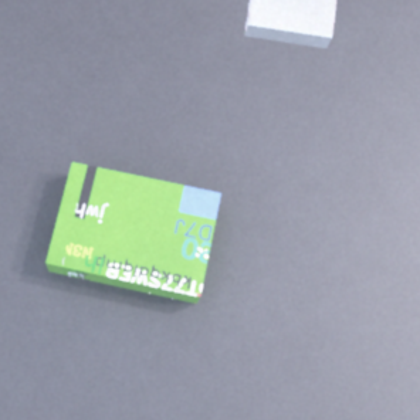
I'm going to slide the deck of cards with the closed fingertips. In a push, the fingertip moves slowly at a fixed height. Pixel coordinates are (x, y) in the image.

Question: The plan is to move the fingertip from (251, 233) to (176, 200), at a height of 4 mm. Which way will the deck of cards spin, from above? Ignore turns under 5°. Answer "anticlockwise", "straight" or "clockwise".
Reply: anticlockwise
